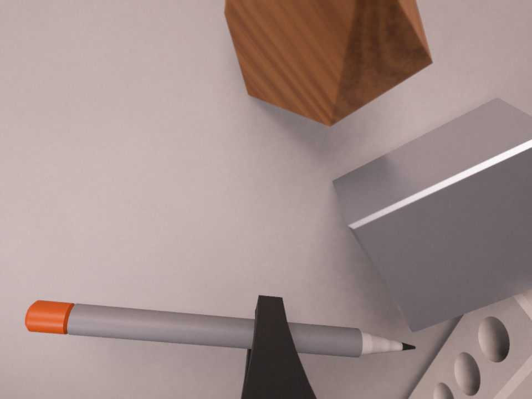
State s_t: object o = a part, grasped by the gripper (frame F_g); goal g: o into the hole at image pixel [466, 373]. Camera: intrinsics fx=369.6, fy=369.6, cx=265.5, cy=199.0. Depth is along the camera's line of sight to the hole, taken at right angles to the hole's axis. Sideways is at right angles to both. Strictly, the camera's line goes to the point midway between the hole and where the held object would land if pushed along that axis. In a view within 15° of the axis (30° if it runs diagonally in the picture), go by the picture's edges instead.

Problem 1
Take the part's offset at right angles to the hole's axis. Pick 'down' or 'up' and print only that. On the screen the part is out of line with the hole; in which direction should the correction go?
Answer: down
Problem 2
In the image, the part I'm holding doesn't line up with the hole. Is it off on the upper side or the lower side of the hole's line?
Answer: upper
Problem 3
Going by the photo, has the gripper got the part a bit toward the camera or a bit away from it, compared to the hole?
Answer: A bit toward the camera, 5.7 mm.
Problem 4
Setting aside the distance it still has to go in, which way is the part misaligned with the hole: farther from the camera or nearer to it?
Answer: Nearer
